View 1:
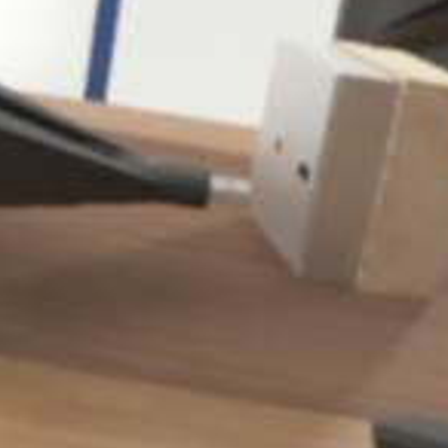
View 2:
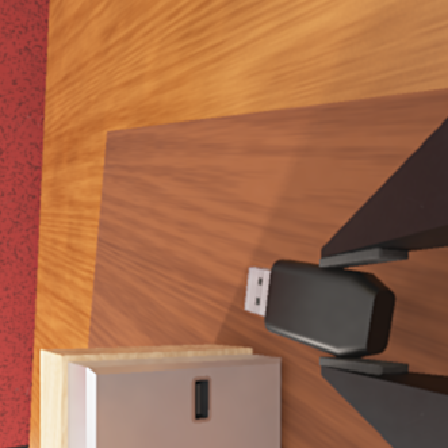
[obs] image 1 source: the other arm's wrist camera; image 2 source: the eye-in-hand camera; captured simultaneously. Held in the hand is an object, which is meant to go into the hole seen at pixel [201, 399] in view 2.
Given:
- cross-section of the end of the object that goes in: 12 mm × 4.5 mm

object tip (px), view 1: (249, 194)
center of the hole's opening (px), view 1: (304, 171)
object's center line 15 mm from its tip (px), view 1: (198, 187)
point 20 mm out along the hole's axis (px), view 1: (247, 165)
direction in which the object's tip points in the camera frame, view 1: [0.99, 0.13, 0.05]
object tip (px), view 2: (253, 288)
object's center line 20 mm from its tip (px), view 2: (301, 301)
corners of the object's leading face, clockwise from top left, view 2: (249, 266), (262, 267), (257, 309), (243, 309)
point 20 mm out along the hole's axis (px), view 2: (235, 409)
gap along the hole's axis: 29.1 mm
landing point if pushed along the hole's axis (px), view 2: (201, 292)
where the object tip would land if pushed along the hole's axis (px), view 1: (339, 203)
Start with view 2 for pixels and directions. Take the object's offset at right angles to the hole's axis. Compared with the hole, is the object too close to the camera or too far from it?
Too close
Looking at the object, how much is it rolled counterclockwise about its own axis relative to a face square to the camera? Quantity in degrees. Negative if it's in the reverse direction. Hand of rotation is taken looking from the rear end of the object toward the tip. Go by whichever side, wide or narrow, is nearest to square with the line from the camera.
10
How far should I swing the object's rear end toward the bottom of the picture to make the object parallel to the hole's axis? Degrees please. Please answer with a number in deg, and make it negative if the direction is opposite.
-11
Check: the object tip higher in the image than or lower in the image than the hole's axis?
higher
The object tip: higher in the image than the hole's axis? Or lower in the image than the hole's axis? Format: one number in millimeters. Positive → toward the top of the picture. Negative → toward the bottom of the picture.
34.4
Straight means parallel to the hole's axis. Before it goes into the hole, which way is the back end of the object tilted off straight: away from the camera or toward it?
The back end is tilted 3° away from the camera.
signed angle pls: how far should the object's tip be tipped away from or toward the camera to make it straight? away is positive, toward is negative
+3°
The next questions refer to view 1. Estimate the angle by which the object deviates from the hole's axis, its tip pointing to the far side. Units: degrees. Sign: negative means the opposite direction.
-12
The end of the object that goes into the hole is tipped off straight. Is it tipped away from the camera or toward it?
toward
